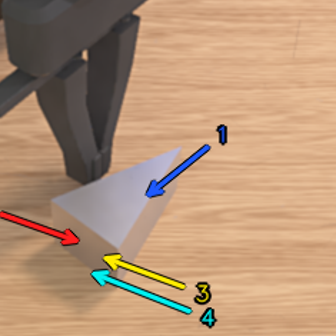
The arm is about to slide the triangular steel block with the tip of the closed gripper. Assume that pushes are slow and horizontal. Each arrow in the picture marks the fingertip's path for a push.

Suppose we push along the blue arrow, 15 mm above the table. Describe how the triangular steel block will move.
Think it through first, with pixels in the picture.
The push goes from (207, 147) to (149, 194).
In the picture, it goes mostly left.
The center of mass is at (117, 218).
The push's line passes through the center of mass.
Pushing left, through the center of mass, slides it with almost no turn.
Answer: It slides along with almost no turn.
